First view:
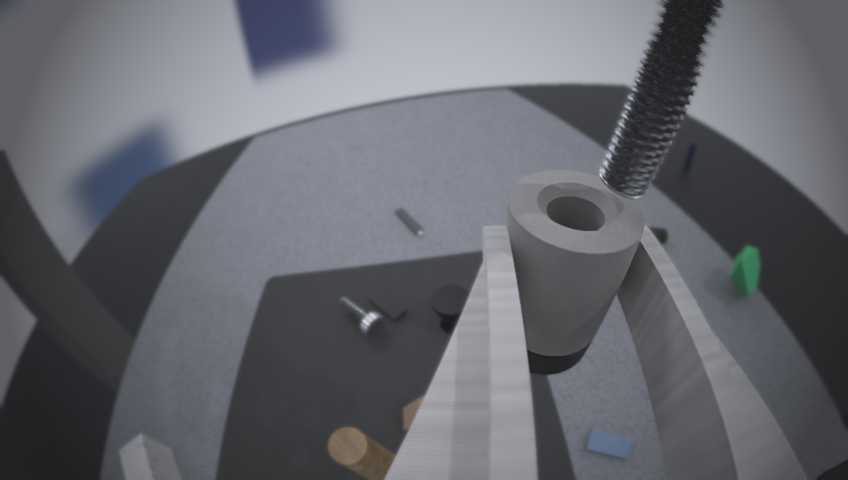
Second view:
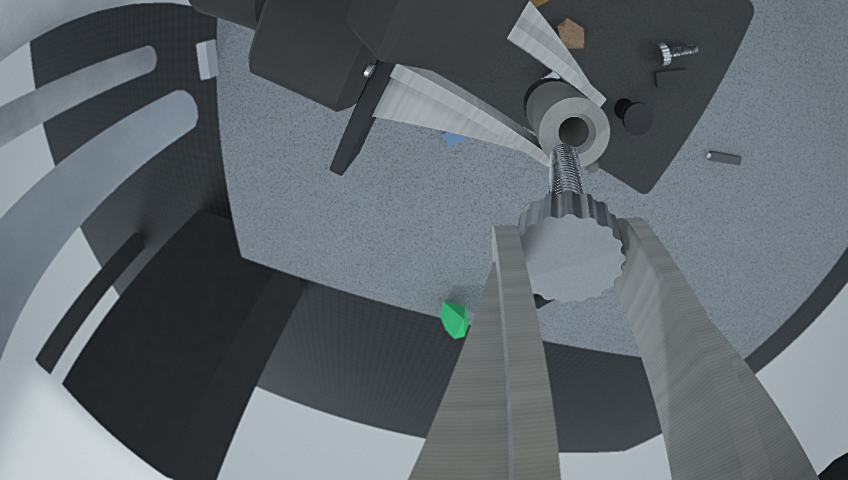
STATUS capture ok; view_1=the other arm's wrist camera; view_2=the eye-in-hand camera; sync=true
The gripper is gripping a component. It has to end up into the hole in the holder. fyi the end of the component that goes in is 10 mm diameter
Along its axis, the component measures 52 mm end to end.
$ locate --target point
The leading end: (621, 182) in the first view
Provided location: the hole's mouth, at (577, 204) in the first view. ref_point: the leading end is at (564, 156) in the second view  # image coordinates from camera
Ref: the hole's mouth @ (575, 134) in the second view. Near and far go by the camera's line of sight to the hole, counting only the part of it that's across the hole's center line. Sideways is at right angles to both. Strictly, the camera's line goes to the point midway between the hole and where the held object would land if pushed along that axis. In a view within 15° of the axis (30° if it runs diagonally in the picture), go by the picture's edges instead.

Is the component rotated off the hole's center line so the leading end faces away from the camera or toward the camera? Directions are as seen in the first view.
away
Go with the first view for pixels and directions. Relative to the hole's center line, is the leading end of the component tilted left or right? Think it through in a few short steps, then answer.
Leading end at (621, 182)
30 mm back along its center line: (684, 22)
If it were straight, that would be at (646, 9)
The difference has a component of 38.5 px right
At about 6.69 px/mm, that's 38.5 / 6.69 = 5.8 mm
Its tail end leans asin(5.8 / 30) = 11° that way, so its leading end points left
Answer: left
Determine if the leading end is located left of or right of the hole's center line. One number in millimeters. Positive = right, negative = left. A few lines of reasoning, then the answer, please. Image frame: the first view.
Leading end at (621, 182), hole at (577, 204)
Gap along the axis ≈ 4.7 mm
Pushed straight in, it lands at (616, 203)
Its miss has a component of 37.0 px right
Scale that way ≈ 5.26 px/mm
Offset = 37.0 / 5.26 = 7.0 mm
Answer: 7.0
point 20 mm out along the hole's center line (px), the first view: (594, 95)
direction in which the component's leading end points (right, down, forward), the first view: [-0.02, 0.64, 0.76]
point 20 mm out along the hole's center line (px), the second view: (593, 157)
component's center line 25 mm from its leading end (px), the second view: (566, 194)
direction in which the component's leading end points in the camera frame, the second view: [0.33, -0.63, 0.70]
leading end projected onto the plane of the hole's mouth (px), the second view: (561, 151)
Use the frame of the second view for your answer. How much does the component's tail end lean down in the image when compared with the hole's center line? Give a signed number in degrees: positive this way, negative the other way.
3
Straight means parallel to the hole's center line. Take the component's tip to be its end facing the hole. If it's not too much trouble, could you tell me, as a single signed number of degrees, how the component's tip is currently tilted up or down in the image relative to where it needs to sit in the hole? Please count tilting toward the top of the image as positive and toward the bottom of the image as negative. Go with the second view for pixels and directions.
+3°
